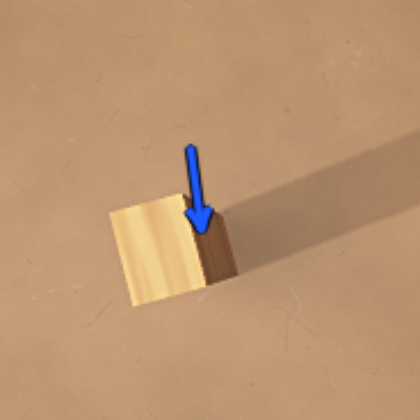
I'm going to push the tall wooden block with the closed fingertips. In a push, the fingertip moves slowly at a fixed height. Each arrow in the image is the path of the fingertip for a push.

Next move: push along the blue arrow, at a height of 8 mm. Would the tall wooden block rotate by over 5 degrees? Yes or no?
No
